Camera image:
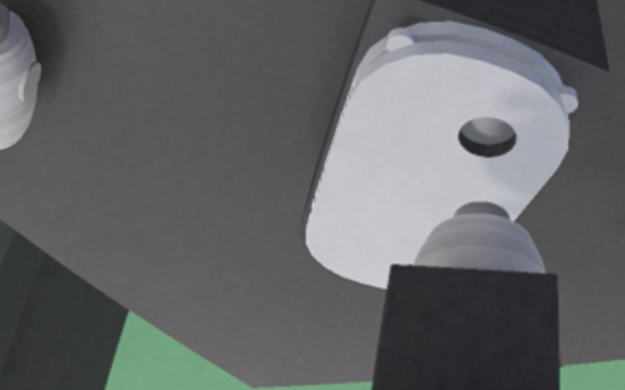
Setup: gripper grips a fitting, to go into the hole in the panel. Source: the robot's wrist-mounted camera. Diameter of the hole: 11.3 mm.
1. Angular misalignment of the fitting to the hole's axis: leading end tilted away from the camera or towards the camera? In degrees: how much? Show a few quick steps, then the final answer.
If it were straight, the fitting would be seen about 54° from end-on
It's seen about 54° from end-on
Its tail end leans 54 - 54 = 0°
=> 0 deg

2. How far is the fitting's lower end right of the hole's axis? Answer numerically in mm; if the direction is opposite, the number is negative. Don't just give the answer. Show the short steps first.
Leading end at [481, 218], hole at [487, 138]
Gap along the axis ≈ 15.6 mm
Pushed straight in, it lands at [485, 154]
Its miss has a component of 1.5 px left
Scale that way ≈ 5.16 px/mm
Offset = 1.5 / 5.16 = 0.3 mm
=> -0.3

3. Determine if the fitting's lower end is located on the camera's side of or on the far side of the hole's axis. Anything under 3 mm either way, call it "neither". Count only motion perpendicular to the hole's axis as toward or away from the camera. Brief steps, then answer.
Leading end at [481, 218], hole at [487, 138]
Gap along the axis ≈ 15.6 mm
Pushed straight in, it lands at [485, 154]
Its miss has a component of 16.6 px away from the camera
Scale that way ≈ 3.5 px/mm
Offset = 16.6 / 3.5 = 4.7 mm
=> far side

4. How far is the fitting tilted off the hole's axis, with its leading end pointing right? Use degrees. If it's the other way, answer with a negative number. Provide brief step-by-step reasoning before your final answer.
Leading end at [481, 218]
10 mm back along its center line: [479, 264]
If it were straight, that would be at [479, 264]
The difference has a component of 0.0 px left
At about 5.78 px/mm, that's 0.0 / 5.78 = 0.0 mm
Its tail end leans asin(0.0 / 10) = 0° that way
=> 0
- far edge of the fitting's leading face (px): [481, 233]
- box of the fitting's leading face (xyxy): [454, 201, 509, 233]
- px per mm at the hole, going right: 5.2
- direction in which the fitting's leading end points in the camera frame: [0.08, -0.86, 0.50]
